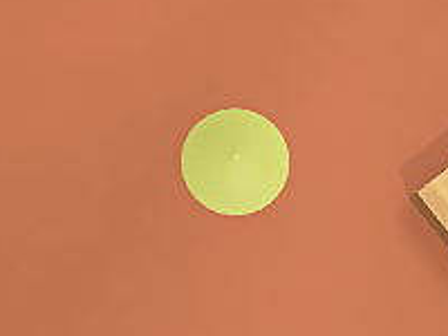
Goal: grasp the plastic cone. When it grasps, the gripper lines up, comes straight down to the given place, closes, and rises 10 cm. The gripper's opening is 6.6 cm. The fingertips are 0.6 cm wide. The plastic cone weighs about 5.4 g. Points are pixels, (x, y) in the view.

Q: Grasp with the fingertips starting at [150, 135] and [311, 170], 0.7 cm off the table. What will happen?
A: It slips out of the fingers as they lift.
